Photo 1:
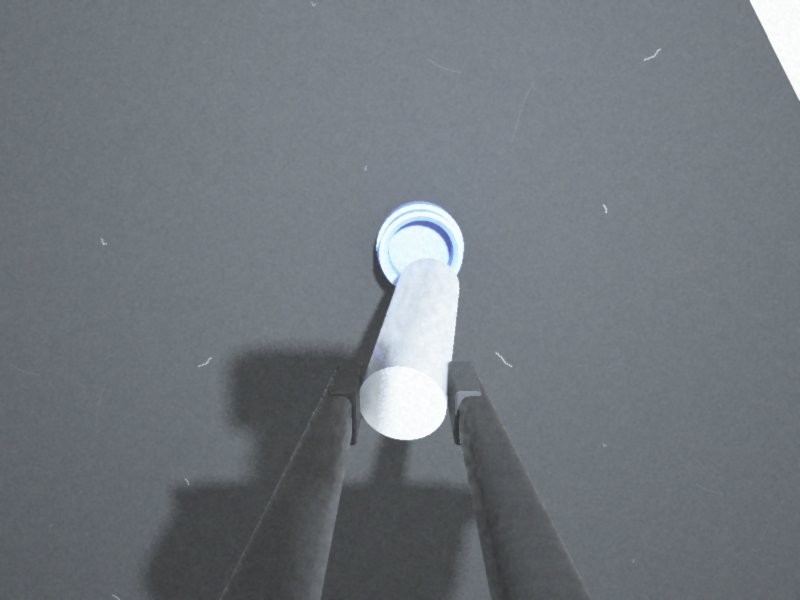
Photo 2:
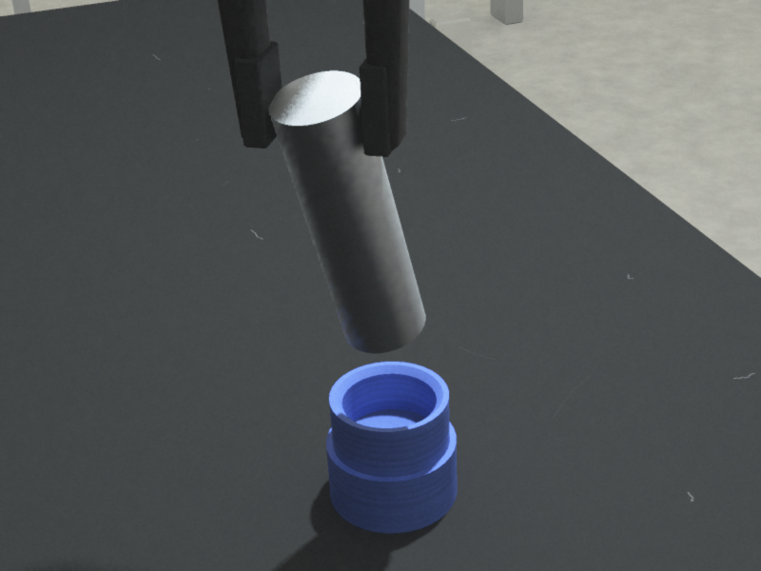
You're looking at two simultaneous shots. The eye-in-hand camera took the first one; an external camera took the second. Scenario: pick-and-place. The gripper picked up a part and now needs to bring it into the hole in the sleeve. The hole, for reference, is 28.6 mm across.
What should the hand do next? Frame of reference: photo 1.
Swing the part's rear end 7° to the right and 12° toward the top of the picture, pivoting on its tip. Move the part 2.1 mm to the left and 7.8 mm toward the top of the picture. Then push it straight in.
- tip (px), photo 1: (428, 286)
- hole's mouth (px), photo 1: (420, 253)
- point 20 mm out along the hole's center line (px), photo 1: (422, 261)
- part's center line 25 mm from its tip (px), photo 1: (421, 316)
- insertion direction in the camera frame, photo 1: [0.01, -0.23, 0.97]
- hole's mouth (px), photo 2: (389, 395)
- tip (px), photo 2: (384, 323)
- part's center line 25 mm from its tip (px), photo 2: (364, 256)
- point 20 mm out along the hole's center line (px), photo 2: (386, 339)
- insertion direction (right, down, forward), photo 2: [0.04, 0.86, 0.50]
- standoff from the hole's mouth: 30.4 mm
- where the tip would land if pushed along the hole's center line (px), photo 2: (389, 411)
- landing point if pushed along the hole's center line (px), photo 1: (425, 271)
